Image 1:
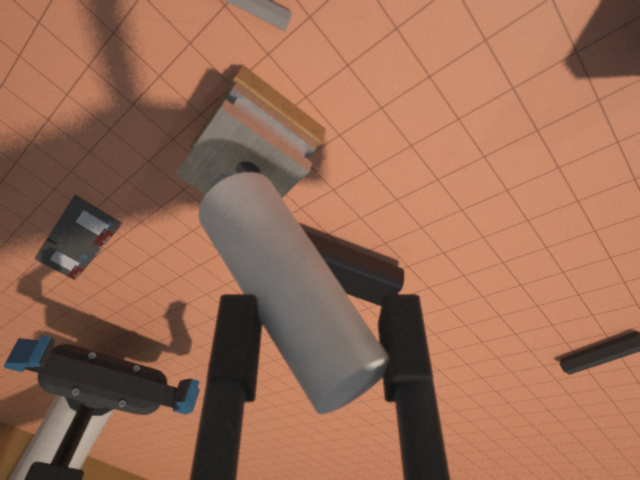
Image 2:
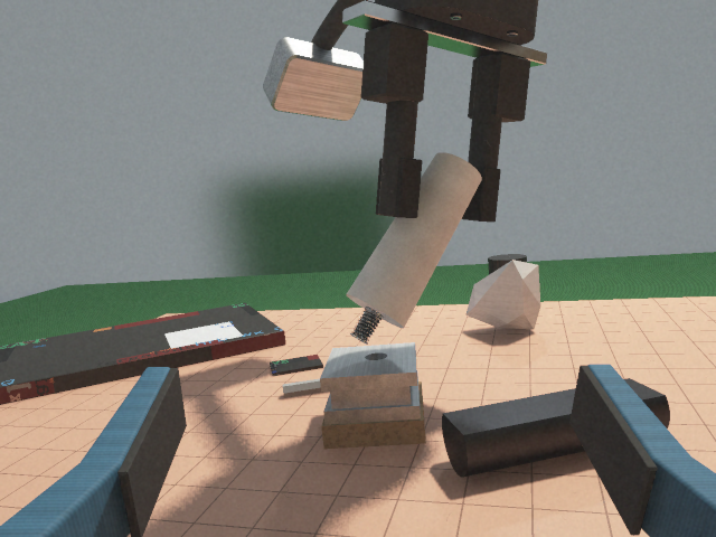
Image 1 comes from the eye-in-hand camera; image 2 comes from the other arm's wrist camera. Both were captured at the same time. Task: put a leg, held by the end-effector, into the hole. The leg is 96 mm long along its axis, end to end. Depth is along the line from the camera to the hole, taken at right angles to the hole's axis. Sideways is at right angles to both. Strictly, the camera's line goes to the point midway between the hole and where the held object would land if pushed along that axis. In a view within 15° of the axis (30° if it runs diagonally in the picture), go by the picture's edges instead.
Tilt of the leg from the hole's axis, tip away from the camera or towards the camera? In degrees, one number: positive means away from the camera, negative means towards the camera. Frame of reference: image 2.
-19

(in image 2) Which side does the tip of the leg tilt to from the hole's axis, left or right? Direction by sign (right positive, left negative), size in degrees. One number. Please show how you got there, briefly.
Tip at [358, 339]
50 mm back along its center line: [411, 248]
If it were straight, that would be at [347, 232]
The difference has a component of 63.2 px right
At about 2.16 px/mm, that's 63.2 / 2.16 = 29.3 mm
Its tail end leans asin(29.3 / 50) = 36° that way, so its tip points left
Answer: -36

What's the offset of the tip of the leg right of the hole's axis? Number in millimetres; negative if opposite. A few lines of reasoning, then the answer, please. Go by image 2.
Tip at [358, 339], hole at [376, 356]
Gap along the axis ≈ 9.9 mm
Pushed straight in, it lands at [360, 359]
Its miss has a component of 15.8 px left
Scale that way ≈ 2.13 px/mm
Offset = 15.8 / 2.13 = 7.4 mm
Answer: -7.4

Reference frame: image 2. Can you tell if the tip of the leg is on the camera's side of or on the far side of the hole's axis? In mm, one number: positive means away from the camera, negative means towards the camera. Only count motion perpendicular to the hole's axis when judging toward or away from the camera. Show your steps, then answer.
Image 2: tip at [358, 339], hole at [376, 356]
Image 1: tip at [222, 181], hole at [248, 171]
Let g be the gap along the axis, d the offset away from image 2's camera, and s the offset to the right in image 2
s ≈ -7.4 mm
In image 2 it looks 8.5 mm out along the axis: 0.95 g + 0.3 d = 8.5
In image 1 it looks 7.9 mm out along the axis: 0.67 g - 0.74 d + 0.09 s = 7.9
Solving: g = 9.8 mm, d = -2.7 mm
Answer: -2.7
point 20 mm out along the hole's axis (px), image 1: [234, 203]
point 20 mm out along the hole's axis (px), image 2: [372, 315]
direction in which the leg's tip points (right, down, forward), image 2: [-0.50, 0.85, -0.15]
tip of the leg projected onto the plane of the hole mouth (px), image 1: [229, 166]

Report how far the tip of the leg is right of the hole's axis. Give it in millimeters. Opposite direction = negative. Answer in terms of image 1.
-7.6

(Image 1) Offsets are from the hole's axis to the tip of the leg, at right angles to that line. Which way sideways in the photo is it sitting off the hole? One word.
left
